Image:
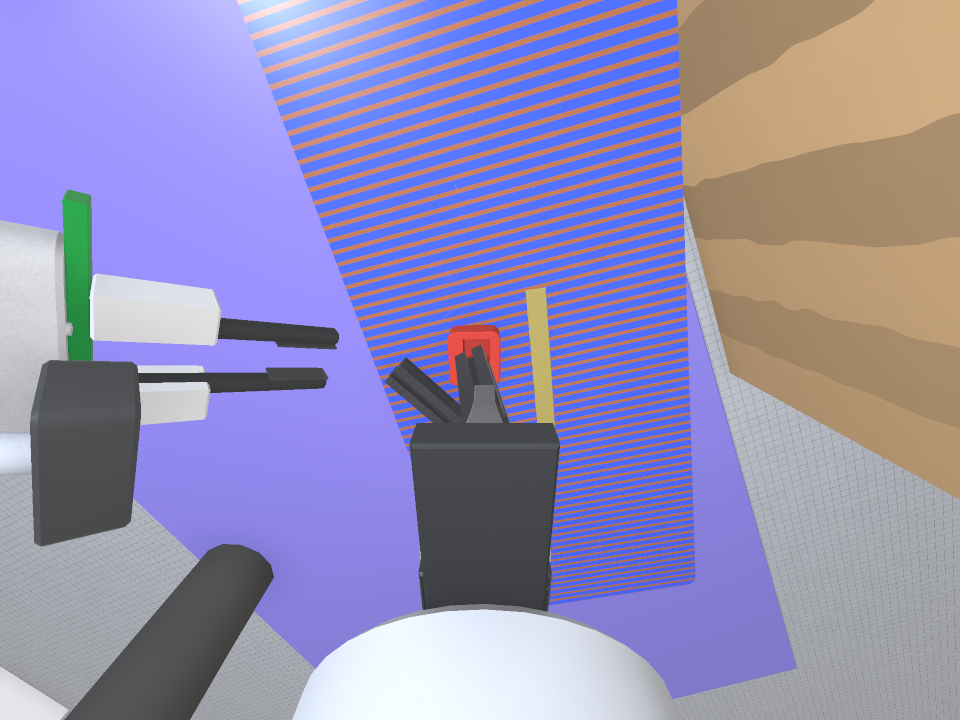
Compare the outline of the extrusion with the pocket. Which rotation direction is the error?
Counterclockwise

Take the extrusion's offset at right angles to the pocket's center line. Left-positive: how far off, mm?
1.8 mm

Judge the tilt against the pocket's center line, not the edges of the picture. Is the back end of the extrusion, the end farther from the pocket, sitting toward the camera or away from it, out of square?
Away from it

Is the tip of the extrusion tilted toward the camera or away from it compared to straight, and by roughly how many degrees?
Toward the camera, 2°

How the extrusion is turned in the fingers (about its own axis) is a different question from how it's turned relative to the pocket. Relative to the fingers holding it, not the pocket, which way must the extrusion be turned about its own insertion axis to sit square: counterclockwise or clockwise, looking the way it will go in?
Clockwise

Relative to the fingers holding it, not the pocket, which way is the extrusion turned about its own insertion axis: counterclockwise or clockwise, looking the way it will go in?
Counterclockwise

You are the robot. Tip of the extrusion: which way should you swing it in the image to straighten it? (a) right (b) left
a
